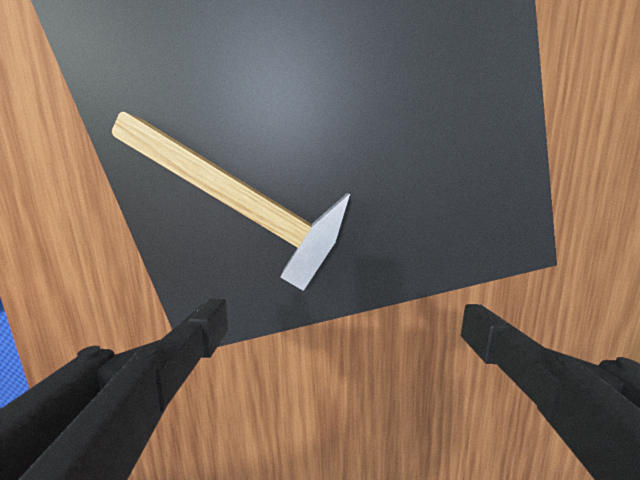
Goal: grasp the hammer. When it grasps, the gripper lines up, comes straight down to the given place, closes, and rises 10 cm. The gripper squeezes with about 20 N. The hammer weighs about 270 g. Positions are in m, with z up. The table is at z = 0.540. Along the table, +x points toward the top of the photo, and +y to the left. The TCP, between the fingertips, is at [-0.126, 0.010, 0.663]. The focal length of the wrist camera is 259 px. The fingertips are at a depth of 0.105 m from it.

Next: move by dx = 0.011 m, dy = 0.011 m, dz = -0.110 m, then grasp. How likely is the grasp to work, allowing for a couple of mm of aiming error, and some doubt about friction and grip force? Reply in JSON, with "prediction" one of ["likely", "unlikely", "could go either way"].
{"prediction": "likely"}

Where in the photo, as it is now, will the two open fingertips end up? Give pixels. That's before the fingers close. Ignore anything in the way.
[260, 235] and [378, 237]
